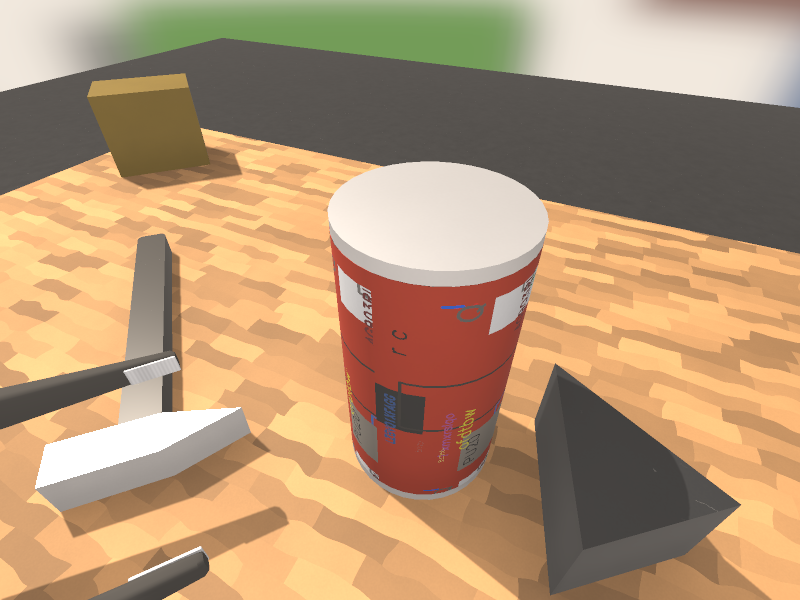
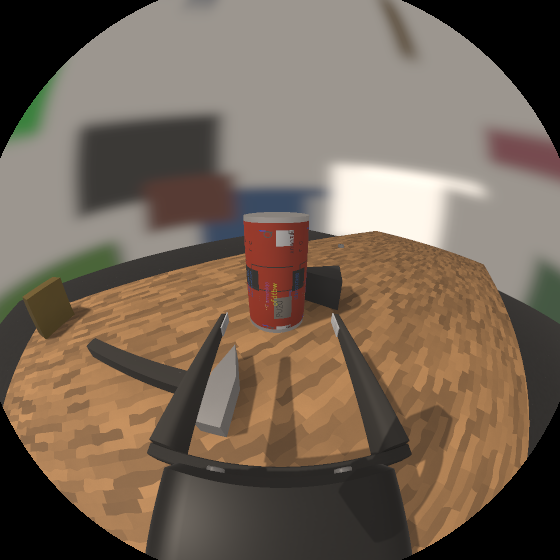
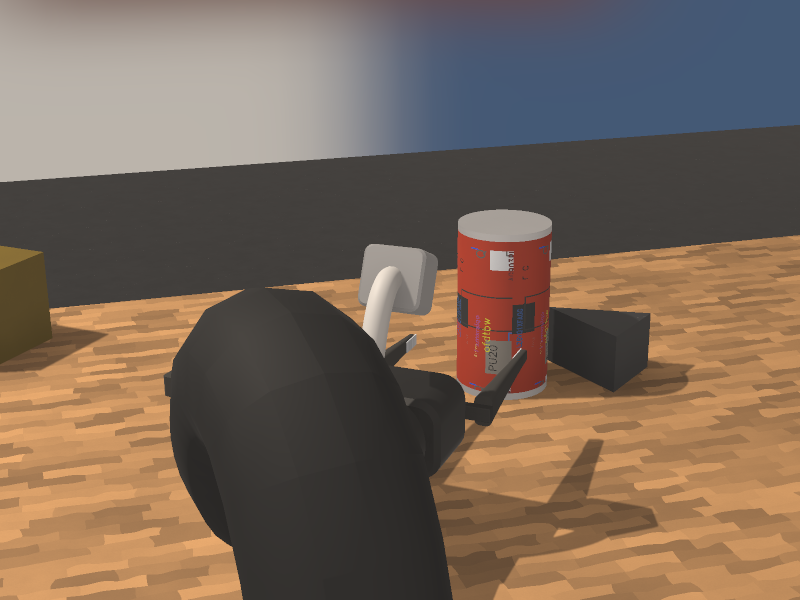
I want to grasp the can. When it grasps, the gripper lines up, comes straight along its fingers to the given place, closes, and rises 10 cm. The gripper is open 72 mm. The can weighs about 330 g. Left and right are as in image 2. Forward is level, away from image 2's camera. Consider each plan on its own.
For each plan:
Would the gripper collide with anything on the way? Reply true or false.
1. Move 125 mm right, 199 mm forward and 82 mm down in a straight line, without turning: true
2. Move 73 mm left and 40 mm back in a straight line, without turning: false
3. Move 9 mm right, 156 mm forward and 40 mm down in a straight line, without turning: true
